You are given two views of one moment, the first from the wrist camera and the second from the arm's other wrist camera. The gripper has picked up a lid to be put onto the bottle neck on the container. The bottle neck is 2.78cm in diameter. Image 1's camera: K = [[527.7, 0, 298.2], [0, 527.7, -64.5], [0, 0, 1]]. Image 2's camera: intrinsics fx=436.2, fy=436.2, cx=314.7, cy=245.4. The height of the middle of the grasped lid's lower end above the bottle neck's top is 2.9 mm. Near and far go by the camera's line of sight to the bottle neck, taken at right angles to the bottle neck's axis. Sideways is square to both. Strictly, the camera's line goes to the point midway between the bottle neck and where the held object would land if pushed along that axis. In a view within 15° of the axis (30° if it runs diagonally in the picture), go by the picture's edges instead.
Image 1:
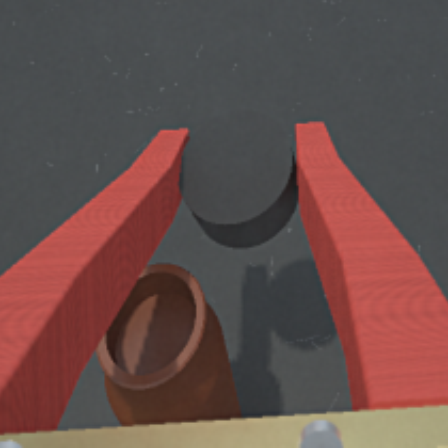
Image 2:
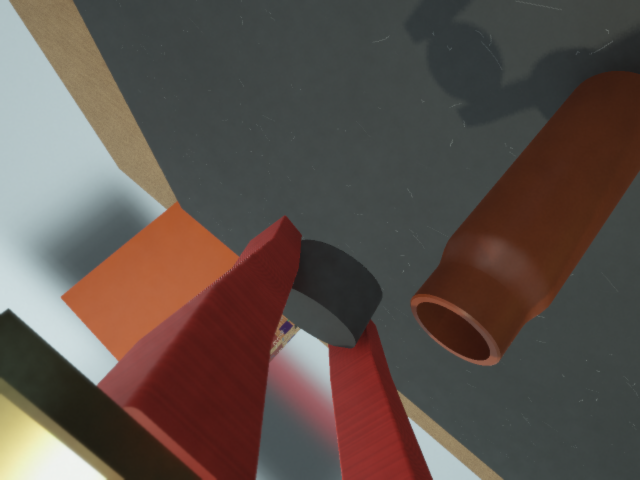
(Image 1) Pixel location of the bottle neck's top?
[151, 319]

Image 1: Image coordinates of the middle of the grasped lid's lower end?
[246, 189]

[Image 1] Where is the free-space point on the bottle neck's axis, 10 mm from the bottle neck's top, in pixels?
[144, 302]

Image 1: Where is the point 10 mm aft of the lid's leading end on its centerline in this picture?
[240, 174]

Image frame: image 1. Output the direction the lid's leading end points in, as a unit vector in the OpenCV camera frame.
[0.13, 0.75, 0.65]

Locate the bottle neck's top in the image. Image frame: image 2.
[451, 331]

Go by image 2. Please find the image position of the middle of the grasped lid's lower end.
[337, 273]

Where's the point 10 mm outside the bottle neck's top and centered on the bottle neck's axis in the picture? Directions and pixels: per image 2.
[430, 358]

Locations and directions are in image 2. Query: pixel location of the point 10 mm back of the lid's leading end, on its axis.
[321, 297]

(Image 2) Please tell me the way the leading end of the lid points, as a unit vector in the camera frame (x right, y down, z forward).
[0.52, -0.74, 0.42]

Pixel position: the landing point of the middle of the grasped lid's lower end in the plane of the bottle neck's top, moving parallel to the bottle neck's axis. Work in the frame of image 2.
[342, 267]

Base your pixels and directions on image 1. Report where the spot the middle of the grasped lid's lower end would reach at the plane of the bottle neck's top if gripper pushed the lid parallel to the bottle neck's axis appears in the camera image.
[247, 194]

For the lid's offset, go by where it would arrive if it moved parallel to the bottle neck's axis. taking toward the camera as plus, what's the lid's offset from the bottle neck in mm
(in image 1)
-23 mm

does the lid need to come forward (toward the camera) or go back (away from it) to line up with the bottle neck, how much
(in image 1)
forward, 23 mm

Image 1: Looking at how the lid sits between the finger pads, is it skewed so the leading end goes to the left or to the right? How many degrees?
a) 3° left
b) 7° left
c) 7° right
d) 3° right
c

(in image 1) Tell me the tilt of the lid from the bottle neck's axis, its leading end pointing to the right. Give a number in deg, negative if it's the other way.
9

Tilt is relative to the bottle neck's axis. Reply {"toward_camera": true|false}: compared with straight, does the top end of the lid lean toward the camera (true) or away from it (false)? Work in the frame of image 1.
{"toward_camera": true}

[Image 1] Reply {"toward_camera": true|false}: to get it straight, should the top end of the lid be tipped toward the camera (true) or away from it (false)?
{"toward_camera": false}
